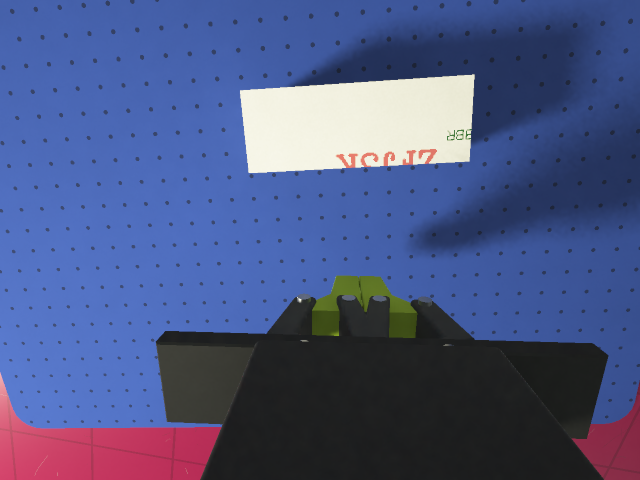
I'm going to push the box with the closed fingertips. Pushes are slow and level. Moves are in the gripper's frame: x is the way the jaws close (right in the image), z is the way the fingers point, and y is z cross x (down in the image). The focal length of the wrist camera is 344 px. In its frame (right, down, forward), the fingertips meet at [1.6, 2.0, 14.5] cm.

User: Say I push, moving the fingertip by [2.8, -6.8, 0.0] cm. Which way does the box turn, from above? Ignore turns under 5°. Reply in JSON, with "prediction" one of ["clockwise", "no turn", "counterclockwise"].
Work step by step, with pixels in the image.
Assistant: The push goes from [358, 287] to [441, 115].
In the image, it goes mostly up.
The center of mass is at [353, 128].
The push's line passes right of the center of mass.
Pushing up, right of the center of mass, turns it counterclockwise.
Answer: {"prediction": "counterclockwise"}

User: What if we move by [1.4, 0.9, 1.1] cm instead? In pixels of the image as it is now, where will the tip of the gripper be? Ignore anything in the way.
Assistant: [386, 296]

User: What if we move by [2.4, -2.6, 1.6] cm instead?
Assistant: [412, 219]

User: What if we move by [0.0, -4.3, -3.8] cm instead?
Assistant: [371, 200]

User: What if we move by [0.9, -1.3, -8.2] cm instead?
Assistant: [436, 402]

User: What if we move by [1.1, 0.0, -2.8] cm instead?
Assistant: [393, 320]
